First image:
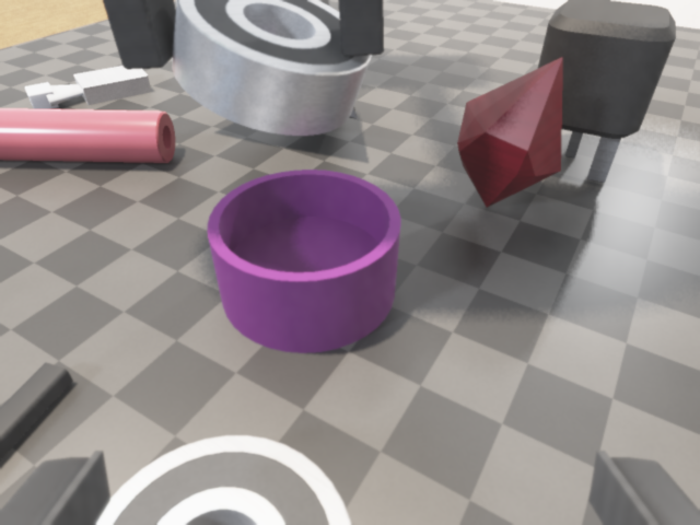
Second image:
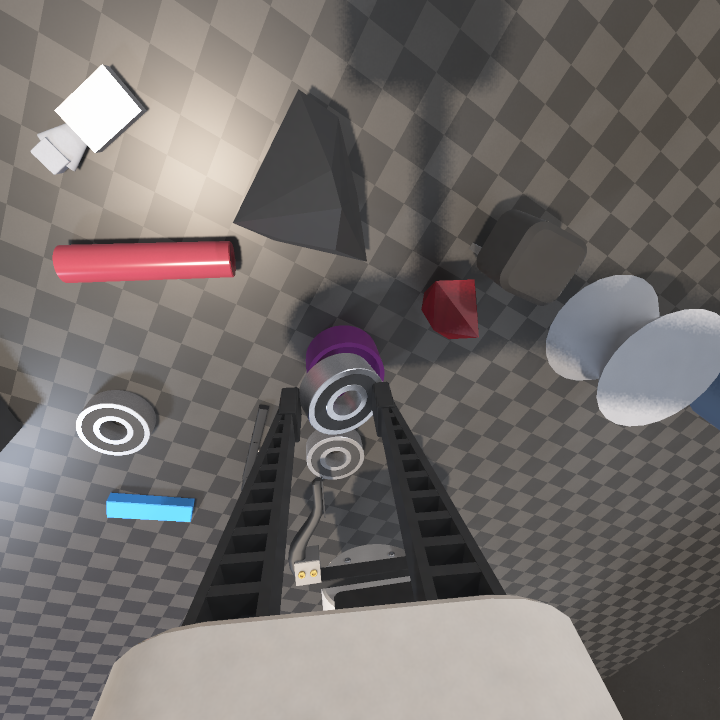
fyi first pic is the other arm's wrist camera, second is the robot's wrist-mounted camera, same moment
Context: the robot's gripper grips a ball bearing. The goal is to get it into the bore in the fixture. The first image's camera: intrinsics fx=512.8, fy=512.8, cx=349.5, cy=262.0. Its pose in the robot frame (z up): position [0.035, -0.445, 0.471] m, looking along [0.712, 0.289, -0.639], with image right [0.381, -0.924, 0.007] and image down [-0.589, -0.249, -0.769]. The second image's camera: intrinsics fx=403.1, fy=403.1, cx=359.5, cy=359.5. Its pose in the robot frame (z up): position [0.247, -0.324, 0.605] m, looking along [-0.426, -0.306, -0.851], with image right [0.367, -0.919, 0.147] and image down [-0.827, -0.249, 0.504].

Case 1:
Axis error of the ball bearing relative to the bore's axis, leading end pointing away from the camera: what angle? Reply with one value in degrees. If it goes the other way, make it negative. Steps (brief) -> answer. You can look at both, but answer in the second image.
Leading end at (336,386)
10 mm back along its center line: (343,397)
If it were straight, that would be at (338,397)
The difference has a component of 2.1 px away from the camera
At about 1.57 px/mm, that's 2.1 / 1.57 = 1.3 mm
Its back end leans asin(1.3 / 10) = 7° that way, so its leading end points toward the camera
=> -7

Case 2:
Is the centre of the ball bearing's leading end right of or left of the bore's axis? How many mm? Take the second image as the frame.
6.6 mm left

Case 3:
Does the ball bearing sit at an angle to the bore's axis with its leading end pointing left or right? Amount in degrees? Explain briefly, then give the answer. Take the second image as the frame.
Leading end at (336,386)
10 mm back along its center line: (343,397)
If it were straight, that would be at (338,397)
The difference has a component of 5.6 px right
At about 1.95 px/mm, that's 5.6 / 1.95 = 2.9 mm
Its back end leans asin(2.9 / 10) = 17° that way, so its leading end points left
=> 17° left

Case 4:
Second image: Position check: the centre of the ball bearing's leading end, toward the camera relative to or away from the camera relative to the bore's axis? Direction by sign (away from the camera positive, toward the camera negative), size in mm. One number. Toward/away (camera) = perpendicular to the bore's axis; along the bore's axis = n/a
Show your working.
The second image: leading end at (336,386), bore at (346,377)
The first image: leading end at (266,81), bore at (305,217)
Let g be the gap along the axis, d the offset away from the second image's camera, and s the offset to the right in the second image
s ≈ -6.6 mm
In the second image it looks 3.8 mm out along the axis: 0.55 g + 0.83 d + 0.02 s = 3.8
In the first image it looks 32.2 mm out along the axis: 0.82 g - 0.57 d + 0.01 s = 32.2
Solving: g = 29.2 mm, d = -14.6 mm
=> -14.6
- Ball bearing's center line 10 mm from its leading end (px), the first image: (275,40)
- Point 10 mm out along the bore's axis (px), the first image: (302,182)
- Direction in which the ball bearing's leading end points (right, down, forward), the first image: [-0.31, 0.67, 0.68]
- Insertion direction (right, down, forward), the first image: [-0.01, 0.77, 0.64]
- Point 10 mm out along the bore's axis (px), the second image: (348,386)
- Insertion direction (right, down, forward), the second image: [-0.15, -0.50, 0.85]
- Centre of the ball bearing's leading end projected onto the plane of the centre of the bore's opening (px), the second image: (331,359)
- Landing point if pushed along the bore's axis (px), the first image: (277,188)

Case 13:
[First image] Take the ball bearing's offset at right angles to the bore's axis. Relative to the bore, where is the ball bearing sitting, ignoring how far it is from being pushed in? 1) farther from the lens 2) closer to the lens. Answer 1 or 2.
1

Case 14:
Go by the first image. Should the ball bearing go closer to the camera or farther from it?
Closer

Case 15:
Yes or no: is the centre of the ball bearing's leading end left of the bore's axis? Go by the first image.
Yes

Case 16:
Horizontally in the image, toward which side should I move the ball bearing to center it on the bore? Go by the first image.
The right.
